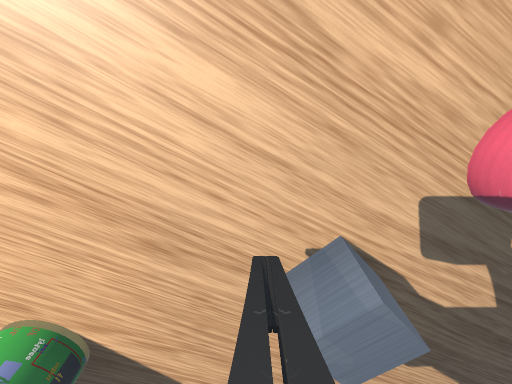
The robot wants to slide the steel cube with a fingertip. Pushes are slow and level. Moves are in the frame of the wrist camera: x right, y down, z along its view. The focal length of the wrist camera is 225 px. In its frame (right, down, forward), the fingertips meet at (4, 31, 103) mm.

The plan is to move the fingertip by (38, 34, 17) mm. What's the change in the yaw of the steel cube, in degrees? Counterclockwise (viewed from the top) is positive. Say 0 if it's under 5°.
0
